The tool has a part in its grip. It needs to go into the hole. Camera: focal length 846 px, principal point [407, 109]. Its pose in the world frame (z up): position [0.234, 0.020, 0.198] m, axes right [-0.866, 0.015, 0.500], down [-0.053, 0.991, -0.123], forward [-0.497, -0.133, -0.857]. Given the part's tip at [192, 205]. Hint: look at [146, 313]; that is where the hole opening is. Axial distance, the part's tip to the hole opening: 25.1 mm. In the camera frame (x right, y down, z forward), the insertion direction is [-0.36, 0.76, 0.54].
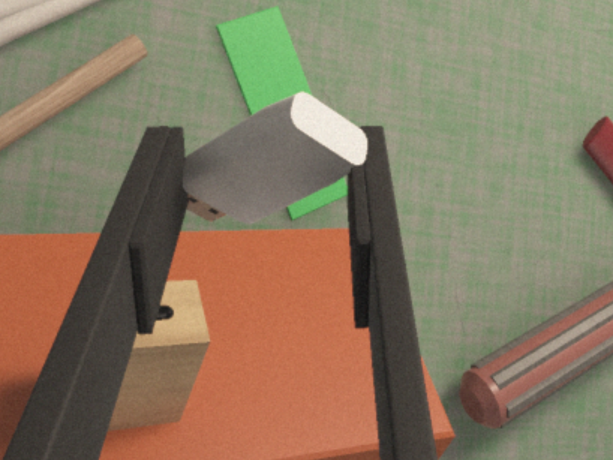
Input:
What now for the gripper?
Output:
Swing the part's back end 24.7 deg left and 17.7 deg away from the camera, pivoting on its leading end. Turn it 18.8 deg counterclockwise, as seen from its back end. Shift the part 1.8 mm left and 0.9 mm towards the camera. Then slide it straight in.
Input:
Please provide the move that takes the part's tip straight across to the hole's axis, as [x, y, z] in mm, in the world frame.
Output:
[2.0, 0.1, 0.1]
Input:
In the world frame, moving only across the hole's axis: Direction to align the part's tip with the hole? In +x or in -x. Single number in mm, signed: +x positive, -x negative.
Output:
2.0
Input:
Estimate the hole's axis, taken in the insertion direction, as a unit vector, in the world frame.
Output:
[0.00, 0.67, -0.74]
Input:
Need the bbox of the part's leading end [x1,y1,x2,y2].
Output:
[168, 188, 216, 222]
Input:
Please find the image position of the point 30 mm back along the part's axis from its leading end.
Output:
[323, 132]
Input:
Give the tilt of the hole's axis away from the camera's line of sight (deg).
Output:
38.7 deg
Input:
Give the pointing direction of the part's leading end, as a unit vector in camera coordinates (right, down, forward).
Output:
[-0.70, 0.37, 0.61]
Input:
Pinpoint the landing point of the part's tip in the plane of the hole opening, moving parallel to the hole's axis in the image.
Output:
[159, 311]
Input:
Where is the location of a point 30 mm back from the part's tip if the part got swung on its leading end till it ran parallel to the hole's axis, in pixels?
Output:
[244, 42]
